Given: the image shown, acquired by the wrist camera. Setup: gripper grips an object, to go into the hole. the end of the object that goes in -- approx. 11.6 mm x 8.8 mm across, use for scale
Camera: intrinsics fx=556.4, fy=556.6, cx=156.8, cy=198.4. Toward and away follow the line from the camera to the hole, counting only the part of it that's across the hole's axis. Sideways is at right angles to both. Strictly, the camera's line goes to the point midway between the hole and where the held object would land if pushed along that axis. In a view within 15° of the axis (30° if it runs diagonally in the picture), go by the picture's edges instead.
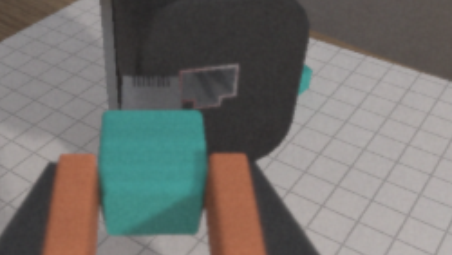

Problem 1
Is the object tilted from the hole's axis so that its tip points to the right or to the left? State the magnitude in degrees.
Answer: 10° right
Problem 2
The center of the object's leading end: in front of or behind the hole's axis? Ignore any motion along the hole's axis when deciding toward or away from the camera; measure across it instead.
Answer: in front
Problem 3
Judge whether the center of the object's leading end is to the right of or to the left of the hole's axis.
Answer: left
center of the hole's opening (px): (208, 83)
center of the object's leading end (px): (150, 89)
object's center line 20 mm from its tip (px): (151, 150)
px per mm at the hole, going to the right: 4.7
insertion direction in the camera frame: [-0.19, -0.68, 0.70]
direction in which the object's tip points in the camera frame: [-0.02, -0.71, 0.70]
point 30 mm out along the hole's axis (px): (251, 173)
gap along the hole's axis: 1.2 mm
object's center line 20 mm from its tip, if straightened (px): (170, 147)
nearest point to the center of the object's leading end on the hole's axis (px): (209, 86)
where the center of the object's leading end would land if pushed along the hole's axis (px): (149, 86)
